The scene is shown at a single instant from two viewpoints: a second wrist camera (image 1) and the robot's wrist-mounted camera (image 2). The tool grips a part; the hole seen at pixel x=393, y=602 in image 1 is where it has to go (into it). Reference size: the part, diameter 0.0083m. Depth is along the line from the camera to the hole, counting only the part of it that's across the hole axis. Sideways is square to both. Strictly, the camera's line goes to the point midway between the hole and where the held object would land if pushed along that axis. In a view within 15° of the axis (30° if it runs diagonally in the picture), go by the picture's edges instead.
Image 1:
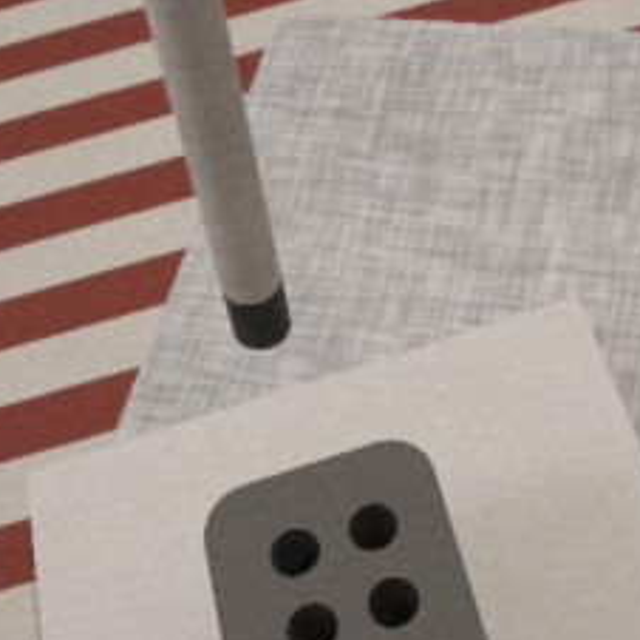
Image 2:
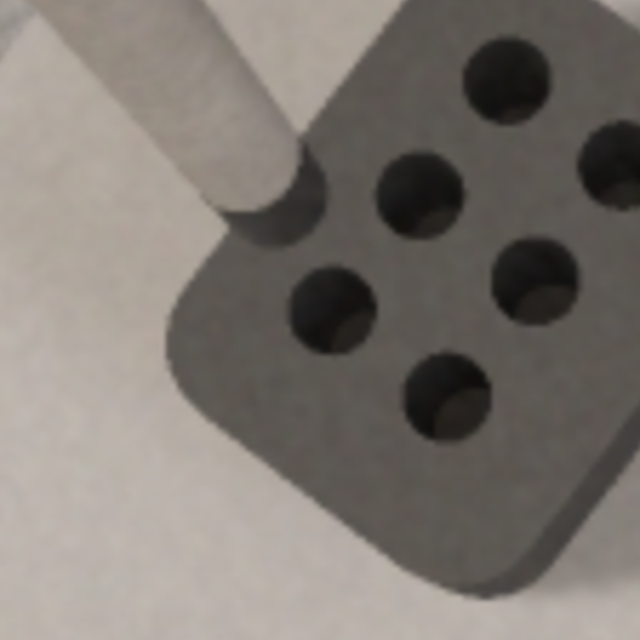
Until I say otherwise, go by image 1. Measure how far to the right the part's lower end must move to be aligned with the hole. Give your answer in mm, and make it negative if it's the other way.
+2.8
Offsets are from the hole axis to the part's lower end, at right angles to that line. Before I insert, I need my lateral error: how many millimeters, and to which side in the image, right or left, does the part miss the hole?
2.8 mm, left
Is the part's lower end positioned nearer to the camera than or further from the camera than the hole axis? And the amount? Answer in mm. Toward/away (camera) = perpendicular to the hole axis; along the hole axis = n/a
further, 12.4 mm
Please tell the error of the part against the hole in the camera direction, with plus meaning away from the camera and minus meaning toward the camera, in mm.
+12.4 mm
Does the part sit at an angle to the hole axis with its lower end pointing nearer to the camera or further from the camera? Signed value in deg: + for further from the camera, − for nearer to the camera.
+3
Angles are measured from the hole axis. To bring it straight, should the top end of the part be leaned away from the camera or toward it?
Lean it 3 degrees away from the camera.
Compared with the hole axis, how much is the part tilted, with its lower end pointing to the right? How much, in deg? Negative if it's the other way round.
-5
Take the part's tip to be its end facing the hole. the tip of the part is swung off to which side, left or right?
left
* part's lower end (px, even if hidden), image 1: [262, 328]
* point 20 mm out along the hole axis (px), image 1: [373, 550]
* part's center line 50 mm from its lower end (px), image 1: [204, 88]
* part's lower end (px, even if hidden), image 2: [276, 198]
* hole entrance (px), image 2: [420, 195]
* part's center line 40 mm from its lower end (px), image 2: [150, 39]
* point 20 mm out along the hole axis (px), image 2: [398, 159]
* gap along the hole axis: 69.4 mm
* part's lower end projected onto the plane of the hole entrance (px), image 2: [380, 316]
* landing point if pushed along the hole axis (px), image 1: [353, 546]
